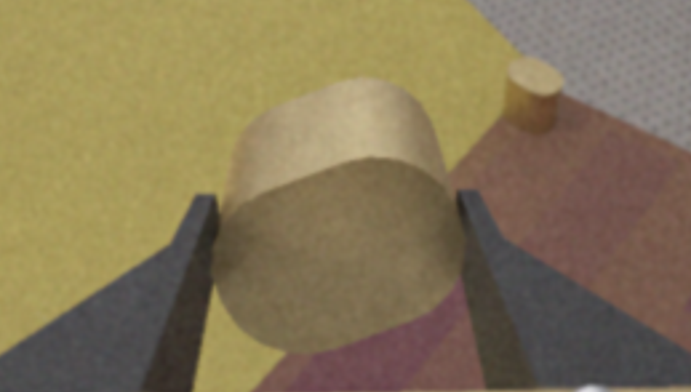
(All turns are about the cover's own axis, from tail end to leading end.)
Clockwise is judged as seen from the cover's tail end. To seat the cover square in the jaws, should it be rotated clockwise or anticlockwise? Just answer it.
Clockwise

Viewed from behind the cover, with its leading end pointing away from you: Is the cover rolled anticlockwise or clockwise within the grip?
Anticlockwise

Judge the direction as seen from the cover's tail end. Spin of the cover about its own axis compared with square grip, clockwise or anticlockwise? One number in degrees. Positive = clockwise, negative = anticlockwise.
-21
